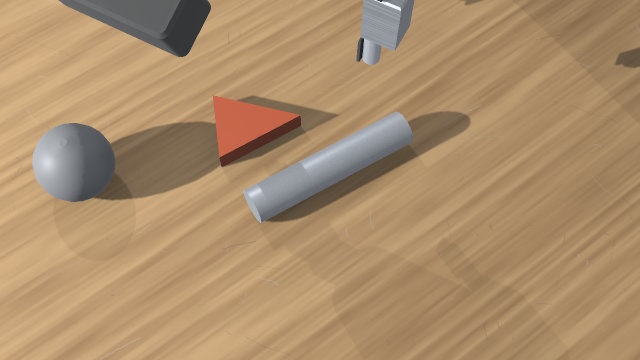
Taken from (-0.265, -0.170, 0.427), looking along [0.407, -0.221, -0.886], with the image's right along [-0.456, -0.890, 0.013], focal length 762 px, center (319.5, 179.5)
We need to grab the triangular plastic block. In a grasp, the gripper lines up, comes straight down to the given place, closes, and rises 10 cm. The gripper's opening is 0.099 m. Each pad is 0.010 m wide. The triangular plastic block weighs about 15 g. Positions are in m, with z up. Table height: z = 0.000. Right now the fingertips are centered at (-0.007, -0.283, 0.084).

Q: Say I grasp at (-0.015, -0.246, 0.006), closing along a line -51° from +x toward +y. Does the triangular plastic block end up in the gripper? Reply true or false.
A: true

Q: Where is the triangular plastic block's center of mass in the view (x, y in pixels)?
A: (245, 127)
